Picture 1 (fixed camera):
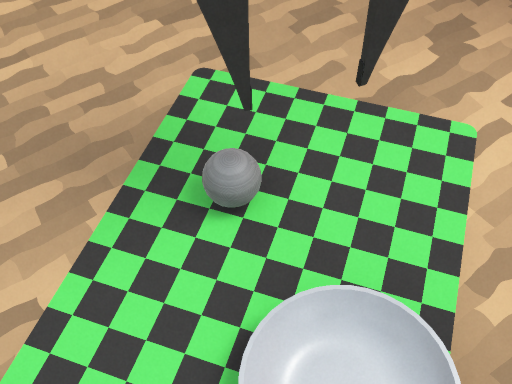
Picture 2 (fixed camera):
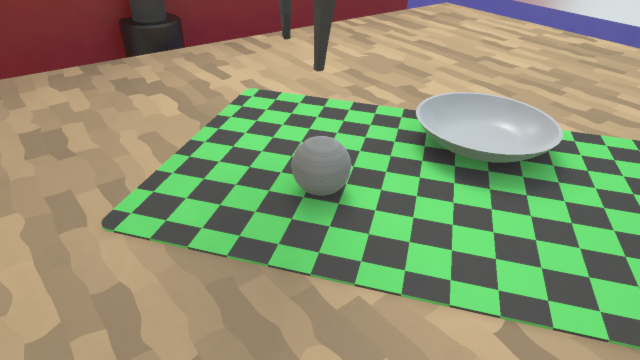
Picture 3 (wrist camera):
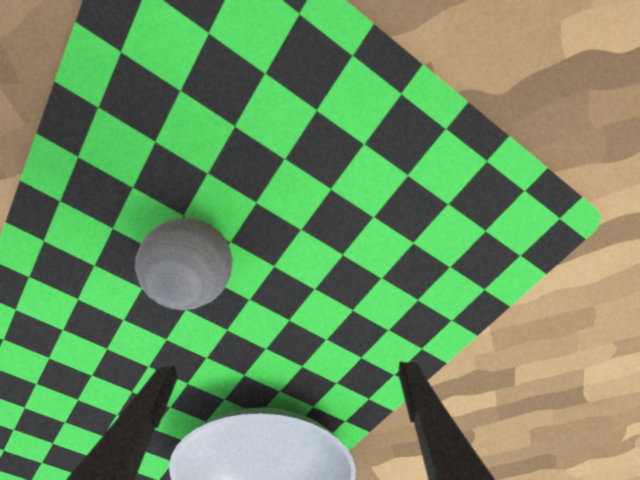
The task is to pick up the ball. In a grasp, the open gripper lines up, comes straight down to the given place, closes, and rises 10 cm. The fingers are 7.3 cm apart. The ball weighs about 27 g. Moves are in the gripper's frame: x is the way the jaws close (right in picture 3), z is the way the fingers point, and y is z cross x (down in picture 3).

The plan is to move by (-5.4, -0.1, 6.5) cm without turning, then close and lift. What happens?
It's held firmly, and lifts cleanly.

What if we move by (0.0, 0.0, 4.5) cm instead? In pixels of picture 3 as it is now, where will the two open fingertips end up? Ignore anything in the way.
(209, 291) and (377, 288)

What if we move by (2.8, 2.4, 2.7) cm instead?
(274, 362) and (447, 359)

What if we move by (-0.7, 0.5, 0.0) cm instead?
(158, 382) and (377, 377)

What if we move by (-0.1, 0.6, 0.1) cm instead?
(179, 381) and (394, 377)
